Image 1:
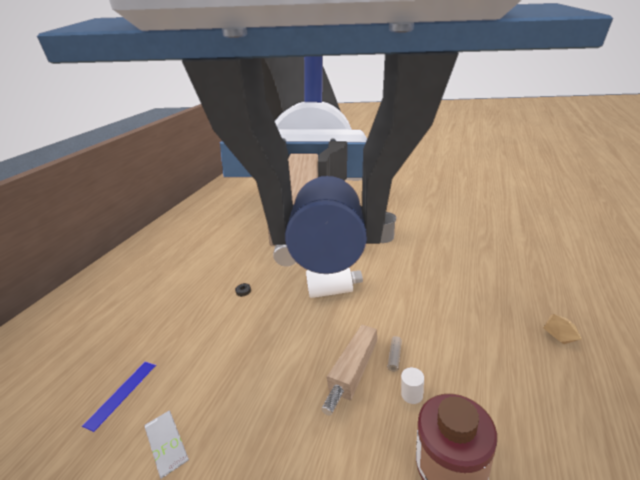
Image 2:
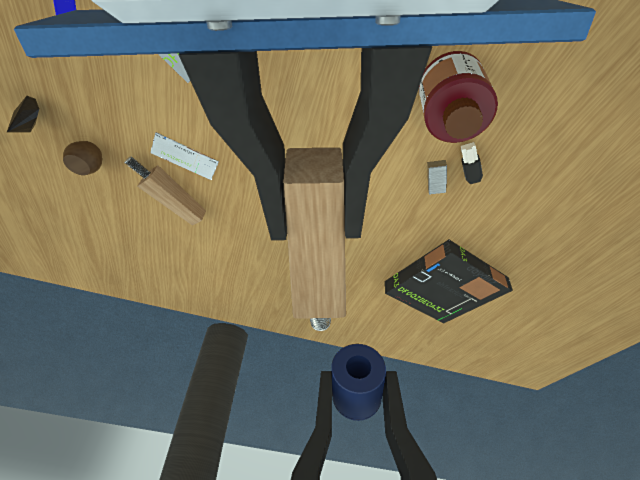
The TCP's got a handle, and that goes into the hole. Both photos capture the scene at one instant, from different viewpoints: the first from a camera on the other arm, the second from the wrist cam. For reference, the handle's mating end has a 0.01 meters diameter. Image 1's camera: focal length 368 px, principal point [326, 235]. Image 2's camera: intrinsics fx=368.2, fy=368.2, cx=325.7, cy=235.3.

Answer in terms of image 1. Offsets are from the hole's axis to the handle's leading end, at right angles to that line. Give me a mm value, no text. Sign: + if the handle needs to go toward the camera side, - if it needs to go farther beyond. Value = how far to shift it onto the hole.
24.1
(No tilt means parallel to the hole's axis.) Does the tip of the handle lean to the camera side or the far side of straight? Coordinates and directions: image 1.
It leans to the far side, by 8°.
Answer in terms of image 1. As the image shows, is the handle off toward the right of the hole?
No
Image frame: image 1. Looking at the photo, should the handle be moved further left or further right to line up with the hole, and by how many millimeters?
Further right, 12.2 mm
